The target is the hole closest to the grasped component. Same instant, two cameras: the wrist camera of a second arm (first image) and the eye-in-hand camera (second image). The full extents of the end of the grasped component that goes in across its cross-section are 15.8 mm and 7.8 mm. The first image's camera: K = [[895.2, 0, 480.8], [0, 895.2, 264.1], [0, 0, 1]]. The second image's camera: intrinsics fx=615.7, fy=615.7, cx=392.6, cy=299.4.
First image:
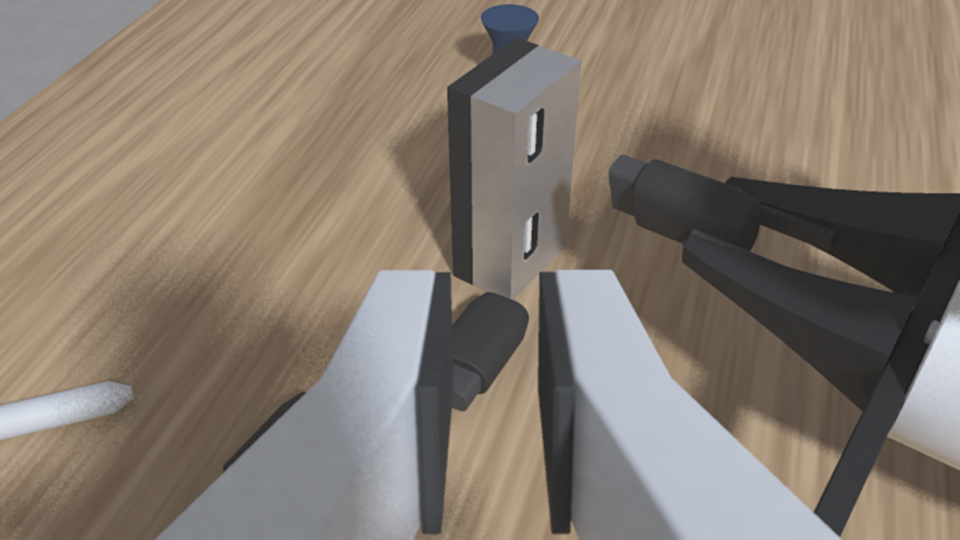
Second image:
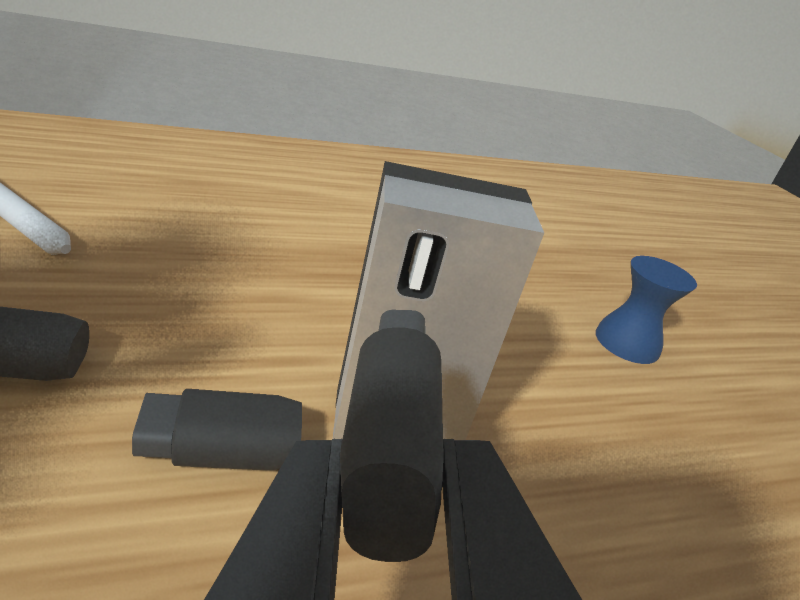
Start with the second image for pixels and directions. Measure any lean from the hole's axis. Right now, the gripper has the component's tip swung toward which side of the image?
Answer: Right

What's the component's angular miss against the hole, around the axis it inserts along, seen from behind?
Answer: 12 degrees counterclockwise

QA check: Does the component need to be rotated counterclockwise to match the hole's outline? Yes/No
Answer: No

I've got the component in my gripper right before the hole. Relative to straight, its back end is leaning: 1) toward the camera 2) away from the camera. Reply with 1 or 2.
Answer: 1

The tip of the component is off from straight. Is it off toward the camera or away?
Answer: away

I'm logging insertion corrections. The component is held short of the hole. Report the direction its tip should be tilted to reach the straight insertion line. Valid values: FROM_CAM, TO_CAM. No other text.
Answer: TO_CAM

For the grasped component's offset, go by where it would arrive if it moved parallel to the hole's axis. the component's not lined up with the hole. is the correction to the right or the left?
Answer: to the right
